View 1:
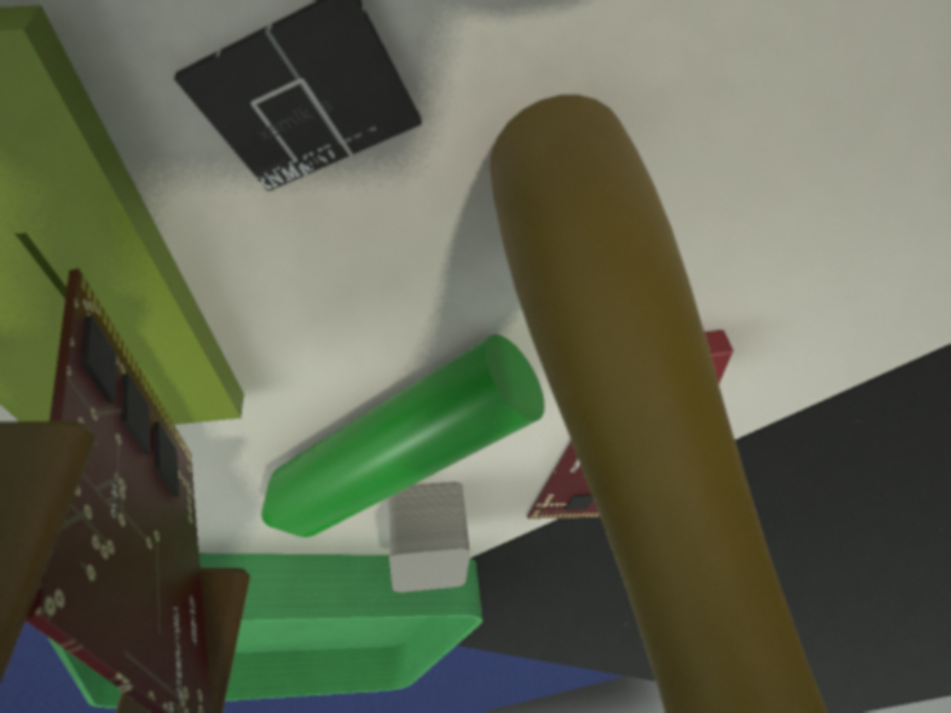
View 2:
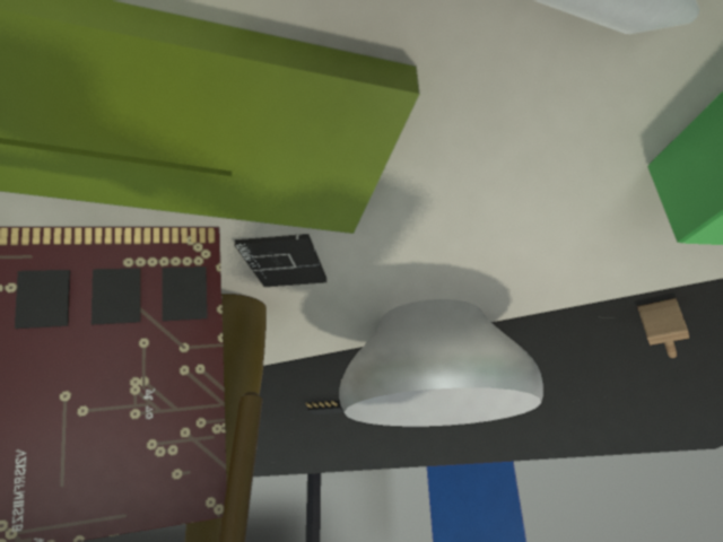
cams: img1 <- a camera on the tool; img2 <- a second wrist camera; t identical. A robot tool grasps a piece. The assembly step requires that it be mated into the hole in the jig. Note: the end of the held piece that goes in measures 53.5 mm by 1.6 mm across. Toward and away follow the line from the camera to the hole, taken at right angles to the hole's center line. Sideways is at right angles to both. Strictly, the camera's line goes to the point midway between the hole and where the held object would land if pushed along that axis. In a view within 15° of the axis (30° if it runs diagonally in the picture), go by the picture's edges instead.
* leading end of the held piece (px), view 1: [139, 374]
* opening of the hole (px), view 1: [94, 331]
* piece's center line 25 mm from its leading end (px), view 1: [139, 469]
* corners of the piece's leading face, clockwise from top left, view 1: [70, 272], [80, 270], [190, 450], [182, 452]
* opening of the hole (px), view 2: [103, 155]
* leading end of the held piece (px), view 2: [95, 227]
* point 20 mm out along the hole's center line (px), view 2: [80, 234]
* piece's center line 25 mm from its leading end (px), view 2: [92, 338]
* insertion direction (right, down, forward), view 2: [-0.03, -0.89, 0.46]
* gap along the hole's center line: 11.7 mm
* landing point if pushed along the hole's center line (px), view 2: [107, 185]
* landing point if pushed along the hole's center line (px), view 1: [151, 331]

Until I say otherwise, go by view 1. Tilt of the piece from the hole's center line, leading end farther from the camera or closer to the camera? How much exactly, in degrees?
15 degrees farther

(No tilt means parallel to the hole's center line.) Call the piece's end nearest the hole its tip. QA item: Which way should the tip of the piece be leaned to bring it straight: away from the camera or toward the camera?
The tip should be leaned 15° toward the camera.

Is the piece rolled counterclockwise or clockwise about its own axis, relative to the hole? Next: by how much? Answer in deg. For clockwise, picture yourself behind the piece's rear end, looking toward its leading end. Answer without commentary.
0 degrees

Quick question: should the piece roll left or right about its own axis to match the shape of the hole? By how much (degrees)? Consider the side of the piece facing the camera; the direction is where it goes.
0 degrees

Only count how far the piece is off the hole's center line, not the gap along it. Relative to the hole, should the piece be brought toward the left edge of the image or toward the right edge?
It should be brought toward the left edge.

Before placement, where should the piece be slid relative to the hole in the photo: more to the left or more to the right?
It should be slid more to the left.
